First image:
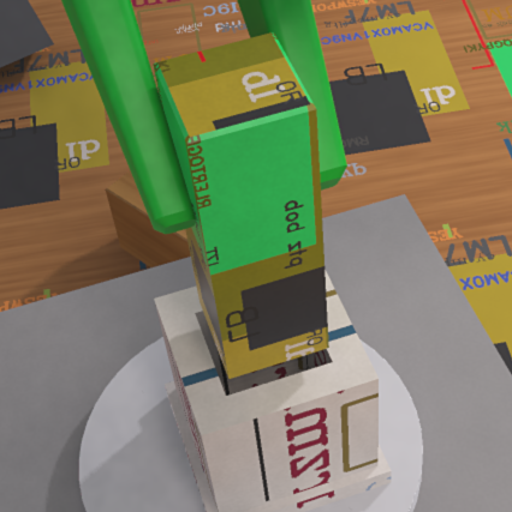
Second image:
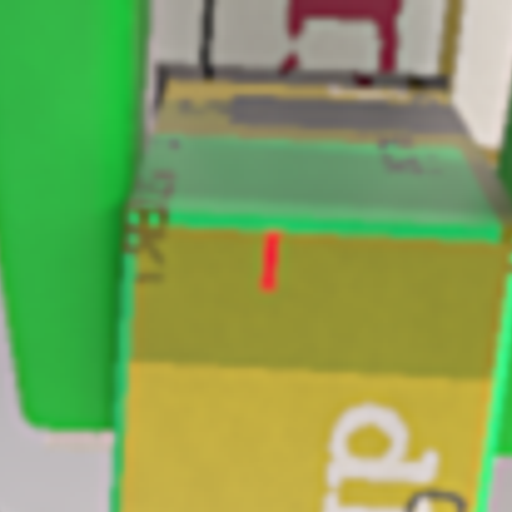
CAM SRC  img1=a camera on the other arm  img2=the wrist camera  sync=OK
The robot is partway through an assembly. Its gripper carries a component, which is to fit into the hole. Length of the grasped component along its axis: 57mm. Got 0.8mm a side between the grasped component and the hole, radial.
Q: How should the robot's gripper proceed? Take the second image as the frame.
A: It's lined up and straight, so push it straight in.
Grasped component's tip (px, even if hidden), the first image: (263, 326)
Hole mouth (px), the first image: (262, 337)
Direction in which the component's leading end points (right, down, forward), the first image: [0.05, 0.64, 0.77]
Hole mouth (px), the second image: (287, 226)
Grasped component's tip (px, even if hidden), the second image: (294, 233)
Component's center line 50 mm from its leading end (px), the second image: (303, 393)
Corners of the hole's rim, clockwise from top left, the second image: (155, 61), (451, 74), (413, 381), (135, 366)
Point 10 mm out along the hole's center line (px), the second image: (288, 250)
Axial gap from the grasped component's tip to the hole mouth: 3.0 mm
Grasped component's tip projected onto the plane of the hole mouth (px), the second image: (293, 226)
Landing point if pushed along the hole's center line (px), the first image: (264, 336)
